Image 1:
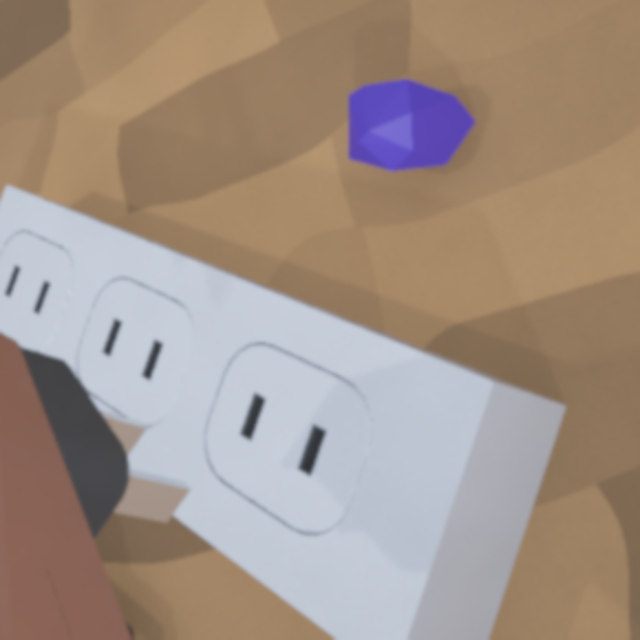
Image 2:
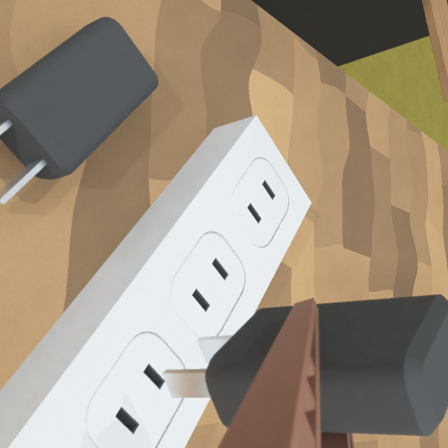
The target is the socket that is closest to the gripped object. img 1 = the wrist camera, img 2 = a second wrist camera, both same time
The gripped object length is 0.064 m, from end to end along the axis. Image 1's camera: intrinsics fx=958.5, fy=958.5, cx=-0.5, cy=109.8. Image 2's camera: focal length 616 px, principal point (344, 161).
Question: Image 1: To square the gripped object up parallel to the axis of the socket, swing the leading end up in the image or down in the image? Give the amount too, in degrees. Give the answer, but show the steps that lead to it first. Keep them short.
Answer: Leading end at (156, 470)
10 mm back along its center line: (108, 459)
If it were straight, that would be at (107, 462)
The difference has a component of 2.8 px up in the image
At about 7.29 px/mm, that's 2.8 / 7.29 = 0.4 mm
Its tail end leans asin(0.4 / 10) = 2° that way, so its leading end points down in the image
=> up, 2°
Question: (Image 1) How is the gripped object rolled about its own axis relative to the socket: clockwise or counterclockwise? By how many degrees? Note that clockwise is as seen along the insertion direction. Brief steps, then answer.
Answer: Across its leading end, its midline runs from (144, 486) to (167, 454)
Matched to the socket, that would run from (148, 490) to (163, 450)
So it's rolled about 18° clockwise
=> clockwise, 18°
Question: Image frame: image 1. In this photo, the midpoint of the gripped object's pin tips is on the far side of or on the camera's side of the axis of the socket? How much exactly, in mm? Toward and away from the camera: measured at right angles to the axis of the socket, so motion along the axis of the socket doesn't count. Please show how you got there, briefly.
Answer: Image 1: leading end at (156, 470), socket at (281, 432)
Image 2: leading end at (185, 366), socket at (141, 397)
Let g be the gap along the axis, d the offset away from image 1's camera, and s the offset downward in image 1
s ≈ 9.3 mm
In image 1 it looks 16.9 mm out along the axis: 0.62 g + 0.79 d - 0.03 s = 16.9
In image 2 it looks -6.7 mm across the axis (down is positive): -0.94 d - 0.33 s = -6.7
Solving: g = 22.8 mm, d = 3.9 mm
=> far side, 3.9 mm
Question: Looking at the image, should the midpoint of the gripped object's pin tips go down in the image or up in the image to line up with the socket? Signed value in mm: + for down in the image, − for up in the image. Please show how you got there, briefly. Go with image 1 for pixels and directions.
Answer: Leading end at (156, 470), socket at (281, 432)
Gap along the axis ≈ 23.1 mm
Pushed straight in, it lands at (256, 488)
Its miss has a component of 60.2 px down in the image
Scale that way ≈ 6.45 px/mm
Offset = 60.2 / 6.45 = 9.3 mm
=> -9.3
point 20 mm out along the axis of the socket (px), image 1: (197, 413)
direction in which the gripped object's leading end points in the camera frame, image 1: [0.78, 0.36, 0.52]
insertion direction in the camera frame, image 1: [0.79, 0.32, 0.52]
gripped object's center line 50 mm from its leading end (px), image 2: (377, 361)
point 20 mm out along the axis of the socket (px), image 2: (197, 396)
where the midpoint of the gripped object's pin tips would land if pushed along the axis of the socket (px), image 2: (119, 369)
